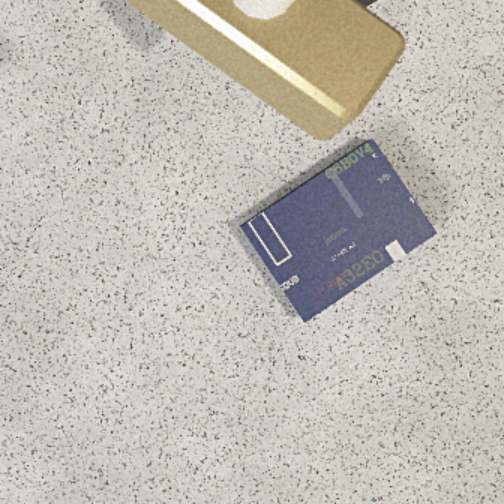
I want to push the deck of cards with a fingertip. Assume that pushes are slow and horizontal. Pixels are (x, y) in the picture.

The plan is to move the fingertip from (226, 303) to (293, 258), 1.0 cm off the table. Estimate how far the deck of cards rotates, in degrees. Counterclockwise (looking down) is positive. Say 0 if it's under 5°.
0
